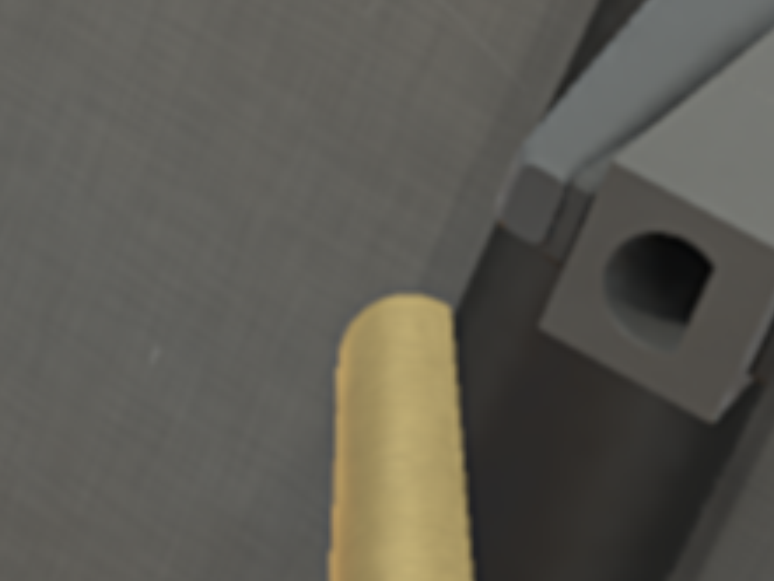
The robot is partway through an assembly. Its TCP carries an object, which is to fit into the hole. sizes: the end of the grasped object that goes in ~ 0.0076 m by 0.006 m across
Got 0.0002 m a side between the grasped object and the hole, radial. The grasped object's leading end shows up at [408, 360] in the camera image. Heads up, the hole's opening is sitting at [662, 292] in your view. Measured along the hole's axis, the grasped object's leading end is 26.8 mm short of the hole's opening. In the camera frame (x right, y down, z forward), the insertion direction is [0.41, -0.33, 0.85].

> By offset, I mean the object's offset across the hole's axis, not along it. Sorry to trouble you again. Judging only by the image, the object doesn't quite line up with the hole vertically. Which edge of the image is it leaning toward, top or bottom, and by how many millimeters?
Top, 4.1 mm

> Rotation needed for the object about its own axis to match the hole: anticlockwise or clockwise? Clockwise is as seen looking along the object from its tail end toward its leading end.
Clockwise

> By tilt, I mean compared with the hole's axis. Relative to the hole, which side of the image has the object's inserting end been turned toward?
Left

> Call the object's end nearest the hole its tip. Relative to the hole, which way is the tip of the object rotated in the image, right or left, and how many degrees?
Left, 24 degrees

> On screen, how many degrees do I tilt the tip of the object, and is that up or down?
4°, up

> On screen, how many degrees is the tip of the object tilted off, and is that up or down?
4°, down

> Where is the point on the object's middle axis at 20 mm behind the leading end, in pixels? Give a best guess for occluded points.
[412, 479]

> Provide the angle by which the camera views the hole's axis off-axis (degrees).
27

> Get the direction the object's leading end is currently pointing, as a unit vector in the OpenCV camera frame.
[0.01, -0.29, 0.96]

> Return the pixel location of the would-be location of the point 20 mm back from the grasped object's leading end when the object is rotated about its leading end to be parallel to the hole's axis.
[248, 493]

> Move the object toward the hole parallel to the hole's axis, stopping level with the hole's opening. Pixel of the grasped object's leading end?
[579, 218]

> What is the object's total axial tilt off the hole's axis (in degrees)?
24
